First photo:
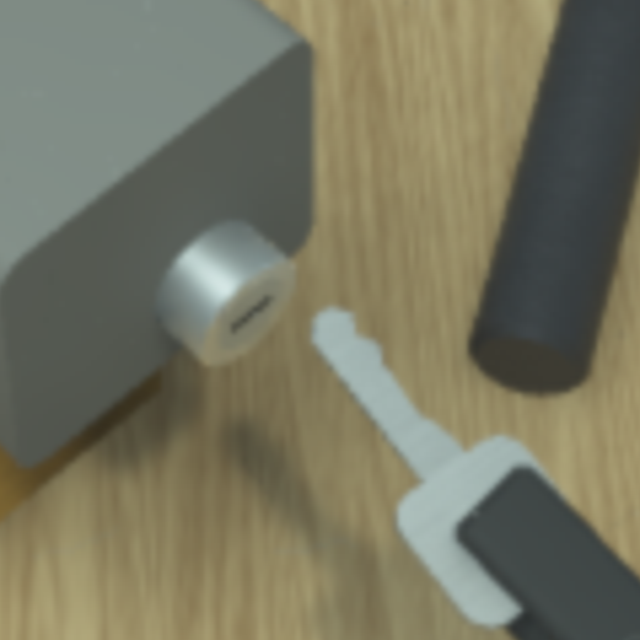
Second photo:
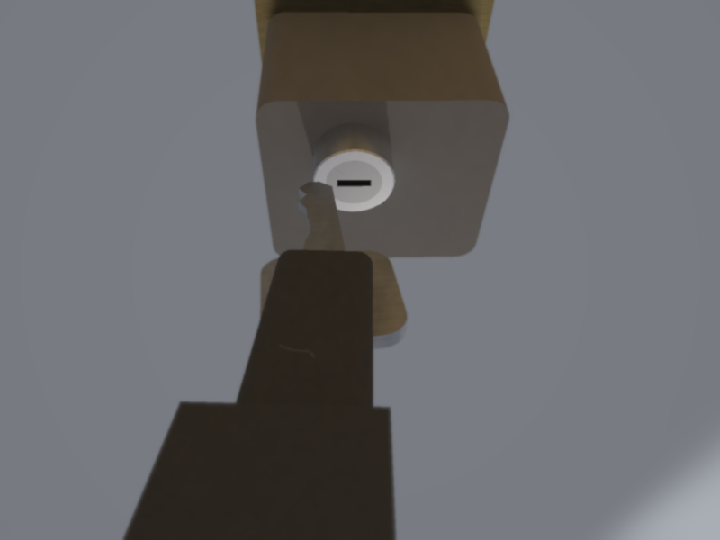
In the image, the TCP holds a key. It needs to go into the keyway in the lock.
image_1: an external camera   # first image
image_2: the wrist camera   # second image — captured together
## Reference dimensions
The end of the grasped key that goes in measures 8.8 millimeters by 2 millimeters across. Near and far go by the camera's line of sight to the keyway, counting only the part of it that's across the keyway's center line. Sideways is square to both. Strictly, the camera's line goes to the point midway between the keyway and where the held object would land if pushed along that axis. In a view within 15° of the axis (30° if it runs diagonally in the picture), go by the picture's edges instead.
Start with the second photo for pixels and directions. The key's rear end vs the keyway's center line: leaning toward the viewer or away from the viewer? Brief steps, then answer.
If it were straight, the key would be seen about 42° from end-on
It's seen about 28° from end-on
Its rear end leans 42 - 28 = 14° toward the viewer, so its tip points away from the viewer
Final answer: toward
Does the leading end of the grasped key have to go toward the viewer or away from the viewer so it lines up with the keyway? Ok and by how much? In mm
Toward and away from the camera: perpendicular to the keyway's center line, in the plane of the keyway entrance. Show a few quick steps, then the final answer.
The second photo: tip at (313, 185), keyway at (354, 183)
The first photo: tip at (321, 314), keyway at (250, 314)
Let g be the gap along the axis, d the offset away from the second photo's camera, and s the offset to the right in the second photo
s ≈ -10.3 mm
In the second photo it looks 0.1 mm out along the axis: 0.67 g + 0.74 d + 0.04 s = 0.1
In the first photo it looks 8.7 mm out along the axis: 0.92 g - 0.36 d - 0.15 s = 8.7
Solving: g = 5.9 mm, d = -4.7 mm
Final answer: away, 4.7 mm
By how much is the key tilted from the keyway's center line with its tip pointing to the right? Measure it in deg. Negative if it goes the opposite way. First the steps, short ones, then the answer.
Tip at (313, 185)
20 mm back along its center line: (320, 227)
If it were straight, that would be at (312, 244)
The difference has a component of 8.1 px to the right
At about 4.45 px/mm, that's 8.1 / 4.45 = 1.8 mm
Its rear end leans asin(1.8 / 20) = 5° that way, so its tip points to the left
Final answer: -5
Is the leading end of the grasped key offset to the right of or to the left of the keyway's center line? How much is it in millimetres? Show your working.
Tip at (313, 185), keyway at (354, 183)
Gap along the axis ≈ 5.9 mm
Pushed straight in, it lands at (314, 169)
Its miss has a component of 39.8 px to the left
Scale that way ≈ 3.85 px/mm
Offset = 39.8 / 3.85 = 10.3 mm
Final answer: left, 10.3 mm
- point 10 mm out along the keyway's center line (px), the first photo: (293, 352)
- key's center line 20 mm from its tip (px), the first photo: (396, 409)
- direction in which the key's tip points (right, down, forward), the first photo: [-0.60, -0.76, 0.25]
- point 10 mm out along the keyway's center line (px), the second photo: (355, 209)
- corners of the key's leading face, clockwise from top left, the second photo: (308, 182), (318, 181), (319, 188), (308, 189)
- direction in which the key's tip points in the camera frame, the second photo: [-0.14, -0.59, 0.80]
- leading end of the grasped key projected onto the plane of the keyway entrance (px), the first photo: (296, 292)
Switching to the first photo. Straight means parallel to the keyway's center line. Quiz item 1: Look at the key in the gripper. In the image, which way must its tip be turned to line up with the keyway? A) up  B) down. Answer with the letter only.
B
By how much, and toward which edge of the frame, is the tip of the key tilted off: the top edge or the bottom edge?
11° toward the top edge
